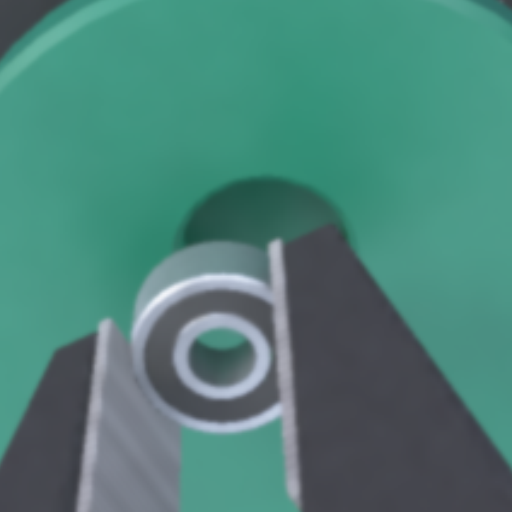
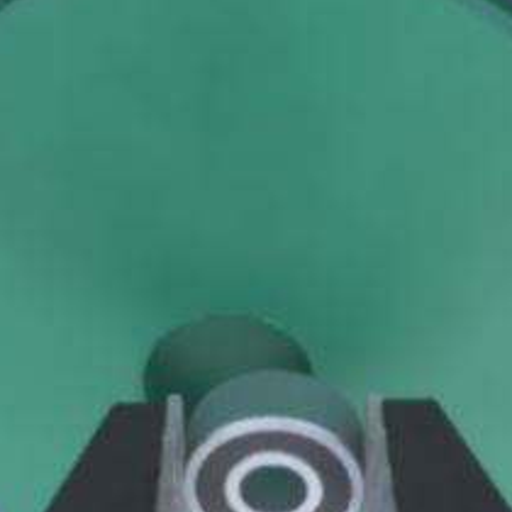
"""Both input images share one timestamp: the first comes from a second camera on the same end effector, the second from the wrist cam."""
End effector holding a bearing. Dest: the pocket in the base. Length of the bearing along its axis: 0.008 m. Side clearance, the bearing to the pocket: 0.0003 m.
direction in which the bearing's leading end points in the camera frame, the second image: [0.06, -0.60, 0.80]
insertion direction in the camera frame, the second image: [0.02, -0.59, 0.81]
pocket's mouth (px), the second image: (228,390)
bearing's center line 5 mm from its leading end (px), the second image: (274,470)
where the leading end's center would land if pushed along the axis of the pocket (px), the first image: (223,279)
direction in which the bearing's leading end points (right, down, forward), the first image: [0.03, -0.44, 0.90]
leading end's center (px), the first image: (221,320)
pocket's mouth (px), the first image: (264,260)

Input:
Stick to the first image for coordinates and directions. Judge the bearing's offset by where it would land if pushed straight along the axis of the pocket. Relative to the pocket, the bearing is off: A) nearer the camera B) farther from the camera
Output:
B
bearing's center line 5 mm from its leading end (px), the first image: (221,342)

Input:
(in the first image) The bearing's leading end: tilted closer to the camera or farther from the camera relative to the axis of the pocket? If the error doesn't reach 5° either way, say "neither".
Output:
neither
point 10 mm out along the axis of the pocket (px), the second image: (226,443)
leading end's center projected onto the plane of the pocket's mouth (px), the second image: (275,389)
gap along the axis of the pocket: 9.5 mm
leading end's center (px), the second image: (275,440)

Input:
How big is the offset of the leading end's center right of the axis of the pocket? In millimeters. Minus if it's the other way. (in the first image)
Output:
-4.9

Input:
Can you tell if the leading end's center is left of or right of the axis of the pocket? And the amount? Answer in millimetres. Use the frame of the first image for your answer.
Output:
4.9 mm left
